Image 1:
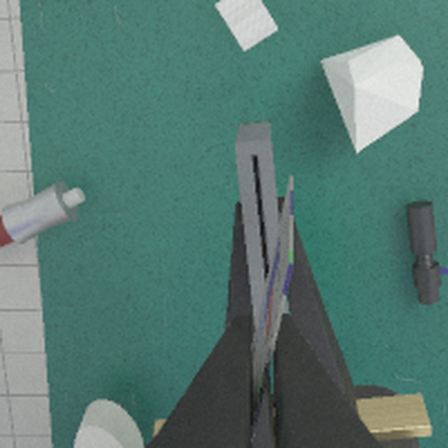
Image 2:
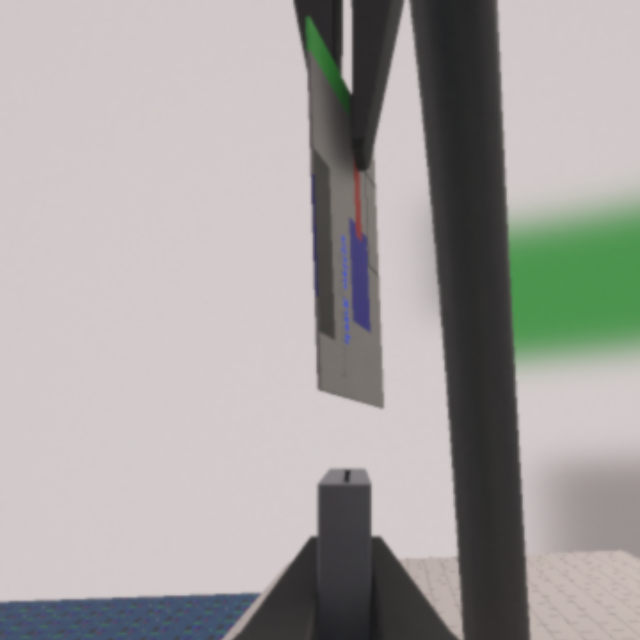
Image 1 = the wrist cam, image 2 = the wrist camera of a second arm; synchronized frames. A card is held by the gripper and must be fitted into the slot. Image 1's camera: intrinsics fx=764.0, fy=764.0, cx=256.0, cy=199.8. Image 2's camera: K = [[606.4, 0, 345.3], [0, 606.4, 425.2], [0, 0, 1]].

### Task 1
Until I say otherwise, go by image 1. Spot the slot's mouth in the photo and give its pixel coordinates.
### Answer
x=263, y=239
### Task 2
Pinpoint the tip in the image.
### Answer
x=272, y=262
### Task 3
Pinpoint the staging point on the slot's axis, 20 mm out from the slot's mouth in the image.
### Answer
x=263, y=259
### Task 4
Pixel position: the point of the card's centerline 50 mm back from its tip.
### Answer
x=266, y=325
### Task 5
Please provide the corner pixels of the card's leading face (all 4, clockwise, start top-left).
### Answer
x=289, y=179, x=292, y=180, x=255, y=341, x=253, y=340
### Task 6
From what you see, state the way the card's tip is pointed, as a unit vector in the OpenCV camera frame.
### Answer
[0.05, -0.22, 0.98]
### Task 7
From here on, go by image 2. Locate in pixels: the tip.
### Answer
x=356, y=400
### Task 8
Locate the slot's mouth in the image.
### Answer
x=346, y=474
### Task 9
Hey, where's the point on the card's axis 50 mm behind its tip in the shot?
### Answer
x=349, y=214
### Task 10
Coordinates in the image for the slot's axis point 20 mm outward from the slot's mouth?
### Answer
x=346, y=399
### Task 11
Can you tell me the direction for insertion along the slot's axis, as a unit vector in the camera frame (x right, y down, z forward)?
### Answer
[0.00, 1.00, -0.02]
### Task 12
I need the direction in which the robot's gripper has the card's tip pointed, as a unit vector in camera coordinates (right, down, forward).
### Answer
[0.03, 1.00, -0.06]
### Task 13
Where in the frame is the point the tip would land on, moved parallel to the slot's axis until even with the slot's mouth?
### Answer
x=355, y=475
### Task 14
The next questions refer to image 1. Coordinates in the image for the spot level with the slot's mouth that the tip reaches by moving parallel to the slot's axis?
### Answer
x=271, y=242
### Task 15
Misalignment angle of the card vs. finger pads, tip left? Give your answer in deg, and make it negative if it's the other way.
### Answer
-2
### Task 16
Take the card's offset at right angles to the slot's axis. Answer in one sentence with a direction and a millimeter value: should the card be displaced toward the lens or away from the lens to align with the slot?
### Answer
It should be displaced 1.2 mm toward the lens.
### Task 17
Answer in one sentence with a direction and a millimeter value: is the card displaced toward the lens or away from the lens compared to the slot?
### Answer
It is displaced 1.2 mm away from the lens.
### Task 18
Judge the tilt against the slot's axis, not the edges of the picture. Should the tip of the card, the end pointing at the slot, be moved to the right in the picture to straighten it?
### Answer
No
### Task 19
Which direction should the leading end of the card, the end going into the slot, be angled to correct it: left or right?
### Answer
left
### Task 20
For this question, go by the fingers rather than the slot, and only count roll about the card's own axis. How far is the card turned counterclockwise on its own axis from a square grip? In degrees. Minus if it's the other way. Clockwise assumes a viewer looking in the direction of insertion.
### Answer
-13
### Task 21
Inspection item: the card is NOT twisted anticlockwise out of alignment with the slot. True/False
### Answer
True
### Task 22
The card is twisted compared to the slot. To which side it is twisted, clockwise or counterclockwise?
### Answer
Clockwise
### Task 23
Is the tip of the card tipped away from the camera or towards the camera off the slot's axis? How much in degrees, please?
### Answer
Away, 2°
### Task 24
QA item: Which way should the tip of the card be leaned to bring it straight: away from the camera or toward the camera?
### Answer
The tip should be leaned 2° toward the camera.
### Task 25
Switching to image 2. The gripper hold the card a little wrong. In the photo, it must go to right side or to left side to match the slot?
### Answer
Left side
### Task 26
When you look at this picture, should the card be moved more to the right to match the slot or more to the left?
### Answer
left
